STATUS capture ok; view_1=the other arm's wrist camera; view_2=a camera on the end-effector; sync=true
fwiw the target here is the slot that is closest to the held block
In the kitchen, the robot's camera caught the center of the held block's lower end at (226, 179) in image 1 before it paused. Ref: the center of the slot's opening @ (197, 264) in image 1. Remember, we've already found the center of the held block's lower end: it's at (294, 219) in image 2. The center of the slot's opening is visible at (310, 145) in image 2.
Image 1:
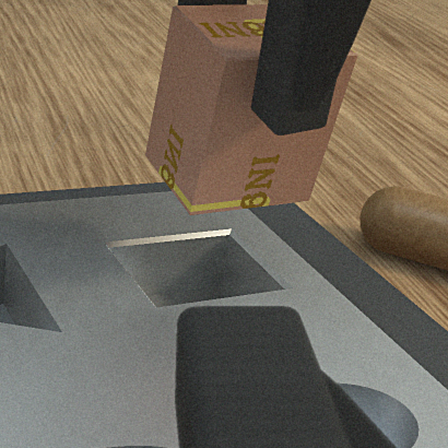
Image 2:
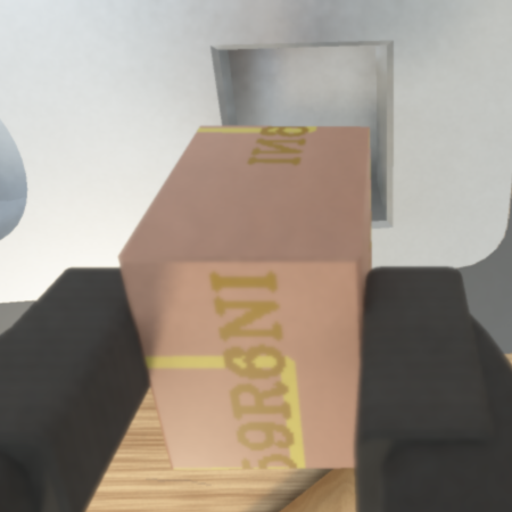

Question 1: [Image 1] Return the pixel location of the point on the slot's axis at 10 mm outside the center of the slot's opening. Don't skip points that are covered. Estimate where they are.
(204, 223)

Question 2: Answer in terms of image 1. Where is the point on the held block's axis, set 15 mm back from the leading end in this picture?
(243, 112)

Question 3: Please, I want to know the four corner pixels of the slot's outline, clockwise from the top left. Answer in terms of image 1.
(109, 243), (230, 231), (286, 286), (158, 304)

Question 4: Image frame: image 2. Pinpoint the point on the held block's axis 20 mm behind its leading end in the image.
(272, 306)

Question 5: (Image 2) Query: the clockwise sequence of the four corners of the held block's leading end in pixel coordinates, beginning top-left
(201, 124), (369, 125), (372, 300), (228, 300)

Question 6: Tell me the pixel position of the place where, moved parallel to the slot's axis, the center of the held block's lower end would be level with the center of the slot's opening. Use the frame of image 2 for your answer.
(291, 152)

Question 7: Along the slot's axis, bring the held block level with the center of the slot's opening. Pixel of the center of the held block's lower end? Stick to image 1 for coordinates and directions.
(207, 271)

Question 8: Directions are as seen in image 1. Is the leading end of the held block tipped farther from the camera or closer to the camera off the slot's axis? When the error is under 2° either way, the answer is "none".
Farther

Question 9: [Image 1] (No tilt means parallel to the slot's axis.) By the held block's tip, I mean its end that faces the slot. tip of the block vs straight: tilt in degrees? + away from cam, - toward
+7.4°

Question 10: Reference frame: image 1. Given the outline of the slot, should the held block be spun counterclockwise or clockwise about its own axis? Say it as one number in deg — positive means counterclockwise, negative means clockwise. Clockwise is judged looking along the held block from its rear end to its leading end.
0.0

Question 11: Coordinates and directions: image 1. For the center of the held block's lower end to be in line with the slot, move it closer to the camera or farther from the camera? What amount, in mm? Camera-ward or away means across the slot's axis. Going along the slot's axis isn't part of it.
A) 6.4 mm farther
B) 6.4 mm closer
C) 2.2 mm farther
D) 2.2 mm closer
C

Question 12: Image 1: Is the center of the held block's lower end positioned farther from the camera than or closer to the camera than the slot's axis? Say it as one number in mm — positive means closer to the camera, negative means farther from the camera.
2.2

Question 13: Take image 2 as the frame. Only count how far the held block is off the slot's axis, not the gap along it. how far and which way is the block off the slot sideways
3.2 mm left
